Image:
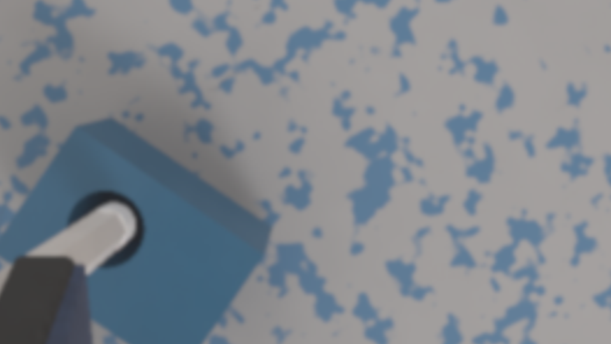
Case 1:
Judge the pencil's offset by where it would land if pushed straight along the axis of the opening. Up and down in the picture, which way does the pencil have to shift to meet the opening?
Down
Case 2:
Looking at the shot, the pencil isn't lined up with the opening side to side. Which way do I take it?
Left
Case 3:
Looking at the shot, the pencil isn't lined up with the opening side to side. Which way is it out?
Right
